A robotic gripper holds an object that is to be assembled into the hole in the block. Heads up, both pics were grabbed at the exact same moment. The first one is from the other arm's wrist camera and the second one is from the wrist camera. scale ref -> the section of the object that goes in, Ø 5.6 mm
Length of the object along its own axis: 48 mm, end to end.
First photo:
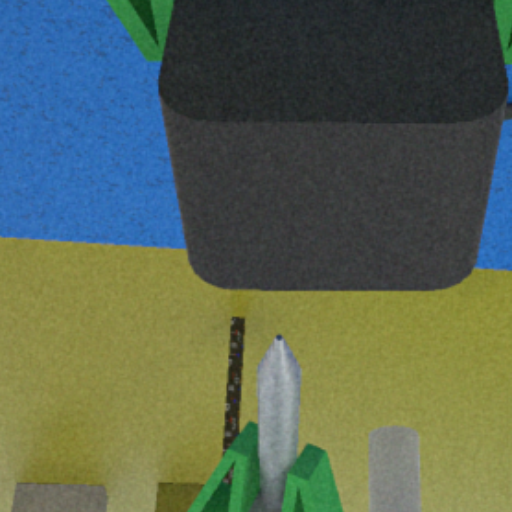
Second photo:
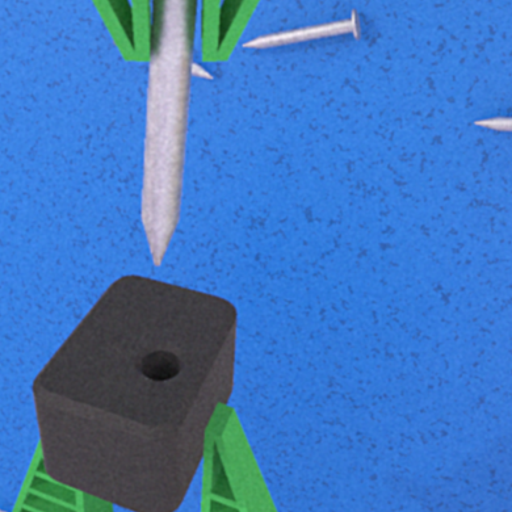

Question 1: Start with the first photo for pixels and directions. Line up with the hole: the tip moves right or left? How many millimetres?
Right, 1.1 mm

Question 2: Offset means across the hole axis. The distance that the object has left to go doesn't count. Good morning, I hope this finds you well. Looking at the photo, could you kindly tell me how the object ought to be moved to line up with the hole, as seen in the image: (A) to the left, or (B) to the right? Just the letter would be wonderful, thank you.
B

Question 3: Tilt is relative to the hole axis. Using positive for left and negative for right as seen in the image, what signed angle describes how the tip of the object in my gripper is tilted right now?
-2°

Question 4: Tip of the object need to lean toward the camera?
No

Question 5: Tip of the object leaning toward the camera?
Yes

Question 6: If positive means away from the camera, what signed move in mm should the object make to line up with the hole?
+2.1 mm

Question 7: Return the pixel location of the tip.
(279,337)

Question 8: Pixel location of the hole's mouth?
(279,188)

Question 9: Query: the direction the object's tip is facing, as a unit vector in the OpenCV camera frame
[0.06, -0.60, -0.80]

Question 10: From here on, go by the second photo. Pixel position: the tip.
(157,264)

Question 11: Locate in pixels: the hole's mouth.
(160,361)

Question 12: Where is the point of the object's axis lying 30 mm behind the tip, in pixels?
(170,73)

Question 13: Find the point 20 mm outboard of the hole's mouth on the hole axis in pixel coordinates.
(158,268)

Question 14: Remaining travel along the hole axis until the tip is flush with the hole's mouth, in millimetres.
22.6 mm

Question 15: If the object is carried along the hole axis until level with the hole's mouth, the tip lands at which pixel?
(159,372)

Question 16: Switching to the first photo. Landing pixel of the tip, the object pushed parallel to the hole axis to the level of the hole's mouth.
(269,204)
